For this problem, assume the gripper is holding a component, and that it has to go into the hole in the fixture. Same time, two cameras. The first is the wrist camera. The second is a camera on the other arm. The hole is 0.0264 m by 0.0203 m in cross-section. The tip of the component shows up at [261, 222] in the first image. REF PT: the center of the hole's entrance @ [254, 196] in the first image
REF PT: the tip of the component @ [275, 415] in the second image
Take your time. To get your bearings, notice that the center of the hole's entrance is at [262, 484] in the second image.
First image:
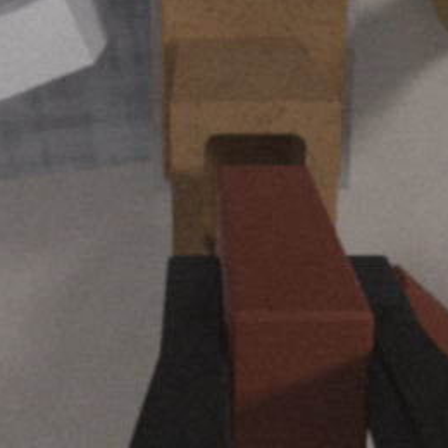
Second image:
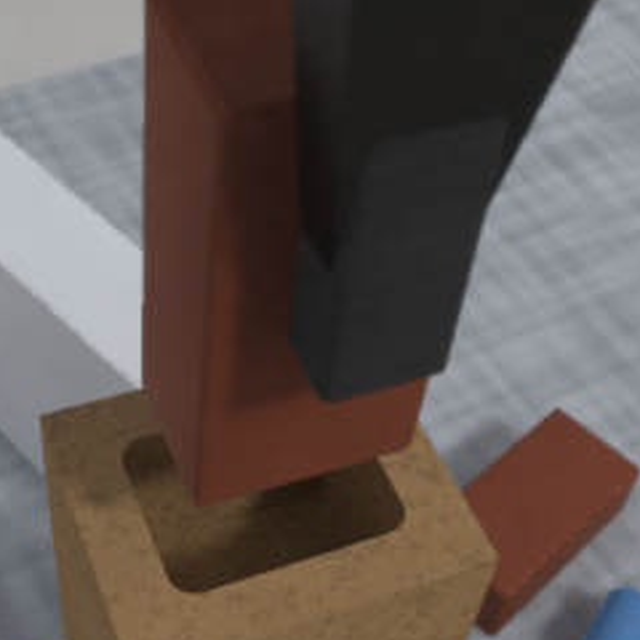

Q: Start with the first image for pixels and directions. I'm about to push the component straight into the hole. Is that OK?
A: Yes. It's lined up and straight, so slide it straight in.
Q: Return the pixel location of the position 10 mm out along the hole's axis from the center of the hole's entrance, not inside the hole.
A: [258, 219]
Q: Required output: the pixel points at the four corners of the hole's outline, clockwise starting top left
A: [204, 134], [306, 133], [302, 255], [204, 255]
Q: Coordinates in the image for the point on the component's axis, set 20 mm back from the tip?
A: [274, 281]
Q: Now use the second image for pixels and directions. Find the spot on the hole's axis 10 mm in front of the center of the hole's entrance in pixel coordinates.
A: [268, 427]
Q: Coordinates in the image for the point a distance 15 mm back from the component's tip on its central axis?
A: [289, 313]
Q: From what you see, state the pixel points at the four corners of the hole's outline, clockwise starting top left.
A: [114, 445], [336, 383], [414, 525], [176, 601]
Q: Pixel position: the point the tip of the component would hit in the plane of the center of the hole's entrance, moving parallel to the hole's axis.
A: [267, 485]
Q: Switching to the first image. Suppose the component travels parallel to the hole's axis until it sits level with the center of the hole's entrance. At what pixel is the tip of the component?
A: [256, 194]
